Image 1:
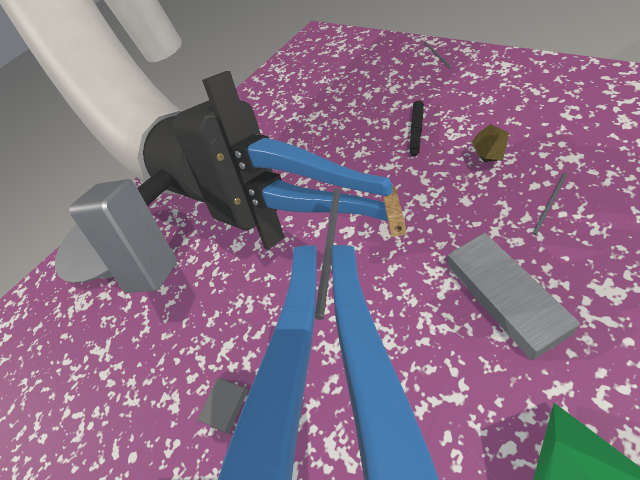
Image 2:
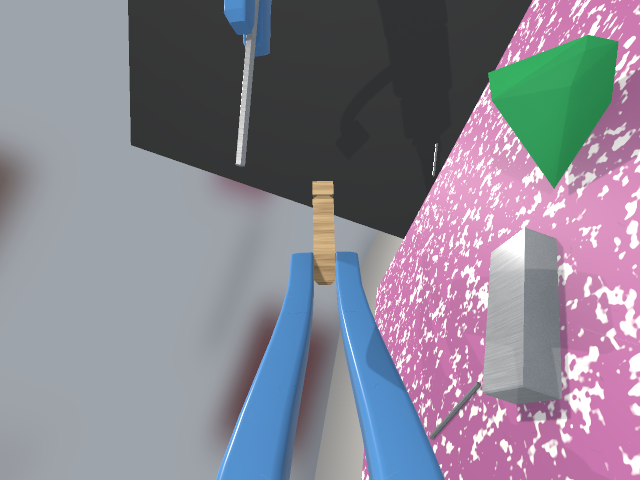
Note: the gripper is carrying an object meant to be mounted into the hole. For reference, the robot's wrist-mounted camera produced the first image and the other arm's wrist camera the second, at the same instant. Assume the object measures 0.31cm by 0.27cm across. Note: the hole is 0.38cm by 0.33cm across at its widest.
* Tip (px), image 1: (337, 190)
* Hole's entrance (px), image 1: (397, 229)
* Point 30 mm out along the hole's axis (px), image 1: (407, 271)
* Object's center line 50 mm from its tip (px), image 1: (324, 277)
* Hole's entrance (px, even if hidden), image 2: (322, 183)
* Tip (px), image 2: (240, 165)
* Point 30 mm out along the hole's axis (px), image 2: (320, 103)
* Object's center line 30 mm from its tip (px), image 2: (248, 66)
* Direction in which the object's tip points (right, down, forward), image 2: [-0.09, 1.00, 0.00]
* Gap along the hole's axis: 0 mm
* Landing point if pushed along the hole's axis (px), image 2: (240, 166)
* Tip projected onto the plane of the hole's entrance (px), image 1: (337, 190)

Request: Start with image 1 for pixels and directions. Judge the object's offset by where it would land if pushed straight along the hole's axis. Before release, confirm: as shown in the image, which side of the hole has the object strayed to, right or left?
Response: Left

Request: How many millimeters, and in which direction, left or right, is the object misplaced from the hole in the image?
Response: 24 mm, left

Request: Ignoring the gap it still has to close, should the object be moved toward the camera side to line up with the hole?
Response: No

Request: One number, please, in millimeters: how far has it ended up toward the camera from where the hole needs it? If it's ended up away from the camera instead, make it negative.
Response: +24 mm

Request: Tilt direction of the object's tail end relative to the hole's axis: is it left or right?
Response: Left

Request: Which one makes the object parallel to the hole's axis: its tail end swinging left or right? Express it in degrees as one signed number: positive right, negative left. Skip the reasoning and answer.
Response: 6

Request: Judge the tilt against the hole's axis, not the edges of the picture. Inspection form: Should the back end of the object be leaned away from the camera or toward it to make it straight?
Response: The back end should be leaned 6° toward the camera.

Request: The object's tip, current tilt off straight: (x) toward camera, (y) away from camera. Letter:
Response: x

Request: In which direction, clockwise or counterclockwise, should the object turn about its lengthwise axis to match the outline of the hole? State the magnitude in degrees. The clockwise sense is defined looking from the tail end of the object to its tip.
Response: Can't tell exactly from this view: somewhere between 0° and 34° counterclockwise. I'd look again from closer, or from another side.

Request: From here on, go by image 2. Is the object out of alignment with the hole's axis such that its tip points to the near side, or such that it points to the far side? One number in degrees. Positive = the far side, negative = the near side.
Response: 7

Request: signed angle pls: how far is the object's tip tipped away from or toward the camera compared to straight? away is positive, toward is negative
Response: +7°

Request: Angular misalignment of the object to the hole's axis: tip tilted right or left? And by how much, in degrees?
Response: Left, 6°

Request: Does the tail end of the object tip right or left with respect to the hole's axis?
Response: Right
